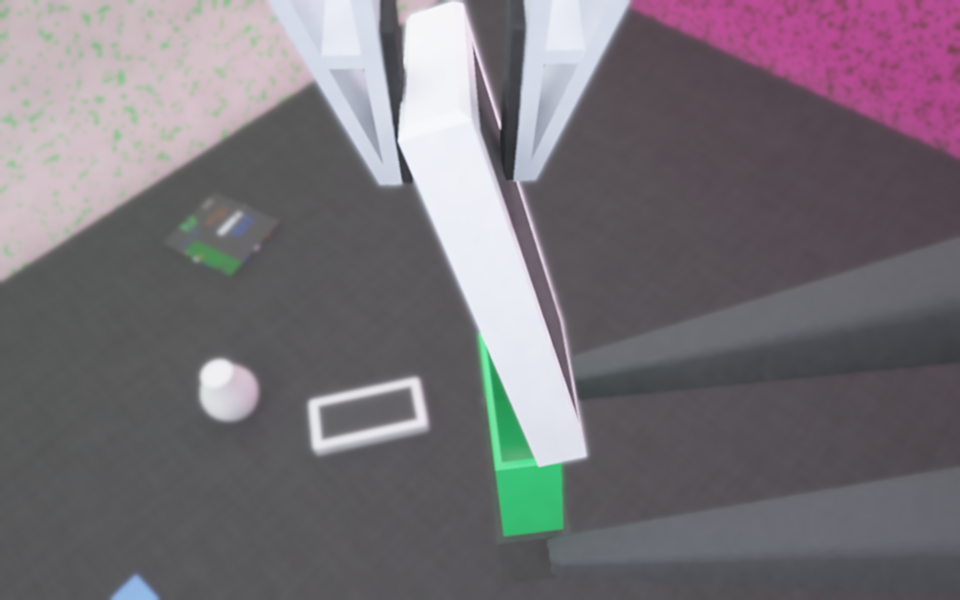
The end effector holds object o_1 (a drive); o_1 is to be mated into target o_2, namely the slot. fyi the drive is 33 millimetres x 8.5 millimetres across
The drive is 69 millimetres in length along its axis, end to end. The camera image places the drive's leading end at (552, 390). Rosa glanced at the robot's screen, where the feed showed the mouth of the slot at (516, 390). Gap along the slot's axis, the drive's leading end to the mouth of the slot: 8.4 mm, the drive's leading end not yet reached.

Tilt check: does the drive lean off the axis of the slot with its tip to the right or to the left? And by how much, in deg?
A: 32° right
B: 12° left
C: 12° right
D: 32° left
C

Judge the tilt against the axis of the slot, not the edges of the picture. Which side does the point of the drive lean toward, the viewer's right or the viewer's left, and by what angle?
The viewer's right, 12°

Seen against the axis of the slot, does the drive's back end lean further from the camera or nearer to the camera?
nearer

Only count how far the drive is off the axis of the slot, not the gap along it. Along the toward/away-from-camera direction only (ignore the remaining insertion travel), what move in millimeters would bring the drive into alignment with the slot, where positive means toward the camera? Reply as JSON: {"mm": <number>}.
{"mm": -7.9}

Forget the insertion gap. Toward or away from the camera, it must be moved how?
Away from the camera

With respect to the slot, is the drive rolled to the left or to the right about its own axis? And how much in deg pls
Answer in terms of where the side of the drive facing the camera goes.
3° left

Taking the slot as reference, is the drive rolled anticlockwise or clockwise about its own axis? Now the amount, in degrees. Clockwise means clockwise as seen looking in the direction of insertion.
3° clockwise

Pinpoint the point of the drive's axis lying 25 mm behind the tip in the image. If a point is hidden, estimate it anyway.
(519, 299)

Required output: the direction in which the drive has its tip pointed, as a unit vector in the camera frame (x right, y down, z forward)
[0.29, 0.69, 0.66]

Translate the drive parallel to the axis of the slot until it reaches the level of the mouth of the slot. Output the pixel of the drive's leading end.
(553, 419)

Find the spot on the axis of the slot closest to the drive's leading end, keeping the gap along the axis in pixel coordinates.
(513, 362)
